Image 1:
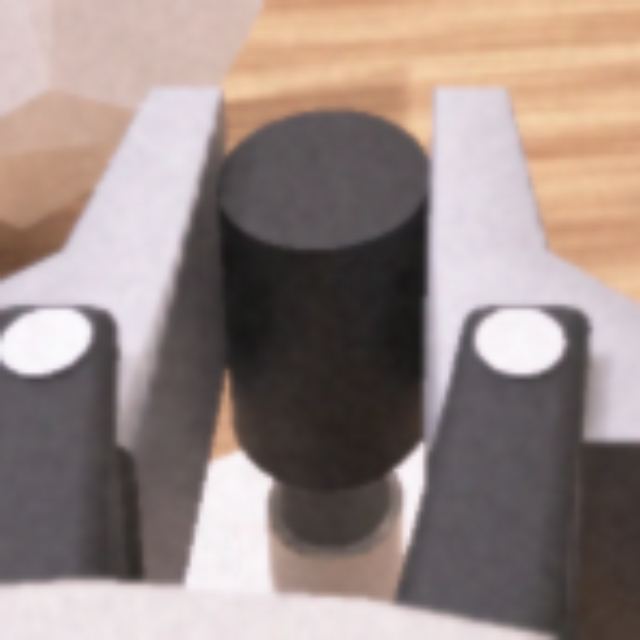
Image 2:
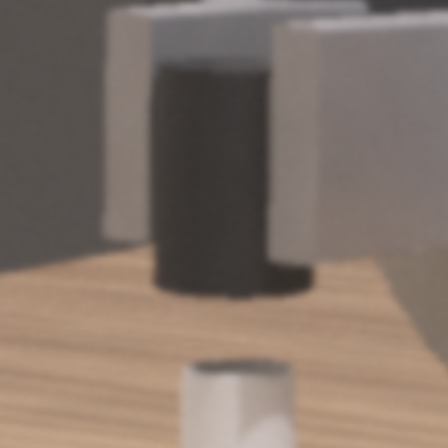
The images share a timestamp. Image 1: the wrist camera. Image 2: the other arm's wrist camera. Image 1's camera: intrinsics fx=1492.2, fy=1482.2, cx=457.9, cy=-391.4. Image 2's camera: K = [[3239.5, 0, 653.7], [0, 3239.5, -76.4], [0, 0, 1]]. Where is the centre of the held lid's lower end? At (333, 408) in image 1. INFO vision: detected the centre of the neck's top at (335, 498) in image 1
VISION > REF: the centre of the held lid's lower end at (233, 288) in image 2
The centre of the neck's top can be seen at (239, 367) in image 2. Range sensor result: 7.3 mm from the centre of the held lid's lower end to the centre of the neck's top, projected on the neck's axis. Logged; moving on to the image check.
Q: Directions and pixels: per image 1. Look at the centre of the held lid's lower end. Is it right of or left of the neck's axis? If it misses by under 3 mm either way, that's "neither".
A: neither
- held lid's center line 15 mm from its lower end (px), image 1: (327, 236)
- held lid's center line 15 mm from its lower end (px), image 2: (238, 121)
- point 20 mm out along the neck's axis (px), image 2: (242, 145)
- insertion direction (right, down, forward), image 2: [-0.02, 1.00, 0.05]
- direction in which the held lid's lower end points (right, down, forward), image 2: [-0.03, 1.00, 0.04]
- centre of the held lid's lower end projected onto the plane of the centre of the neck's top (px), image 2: (232, 368)
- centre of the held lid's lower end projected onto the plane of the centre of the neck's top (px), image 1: (335, 487)
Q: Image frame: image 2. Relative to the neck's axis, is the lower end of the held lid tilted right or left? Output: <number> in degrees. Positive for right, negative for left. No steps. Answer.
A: -1
